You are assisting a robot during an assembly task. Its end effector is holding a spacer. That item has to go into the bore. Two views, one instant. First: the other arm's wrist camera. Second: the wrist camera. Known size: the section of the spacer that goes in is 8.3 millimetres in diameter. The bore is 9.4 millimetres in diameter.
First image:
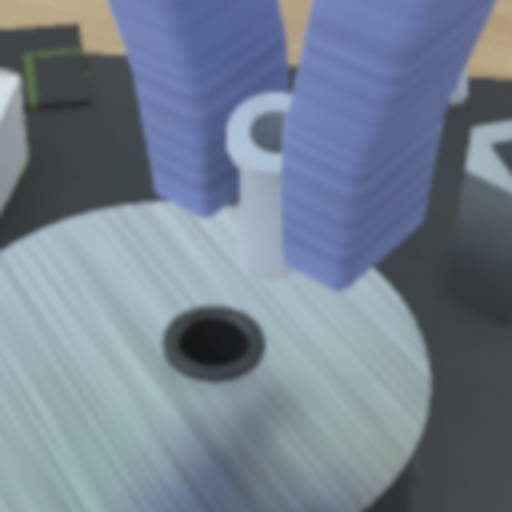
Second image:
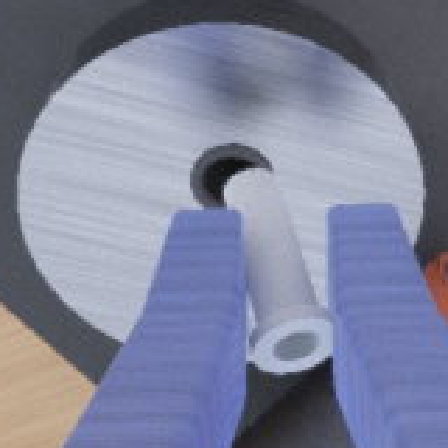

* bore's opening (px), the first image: (213, 338)
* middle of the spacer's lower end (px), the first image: (270, 252)
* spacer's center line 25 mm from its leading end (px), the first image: (275, 141)
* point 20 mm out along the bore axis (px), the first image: (214, 224)
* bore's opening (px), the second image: (232, 183)
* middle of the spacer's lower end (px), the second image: (251, 188)
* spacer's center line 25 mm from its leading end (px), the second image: (292, 333)
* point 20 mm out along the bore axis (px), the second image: (230, 260)
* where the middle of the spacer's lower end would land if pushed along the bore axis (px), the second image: (251, 145)
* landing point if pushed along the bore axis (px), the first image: (267, 322)
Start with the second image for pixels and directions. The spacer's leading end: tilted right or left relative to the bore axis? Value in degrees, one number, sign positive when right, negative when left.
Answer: -12
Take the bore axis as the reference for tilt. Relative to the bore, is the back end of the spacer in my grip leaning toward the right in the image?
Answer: Yes
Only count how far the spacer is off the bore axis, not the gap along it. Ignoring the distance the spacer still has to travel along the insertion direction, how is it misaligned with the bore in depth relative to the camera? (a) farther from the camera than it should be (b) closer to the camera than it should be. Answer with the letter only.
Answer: b
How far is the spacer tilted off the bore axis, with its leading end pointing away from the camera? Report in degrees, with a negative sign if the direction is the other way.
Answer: -14
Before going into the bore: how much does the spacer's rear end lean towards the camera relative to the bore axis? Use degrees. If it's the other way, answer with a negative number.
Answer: -14
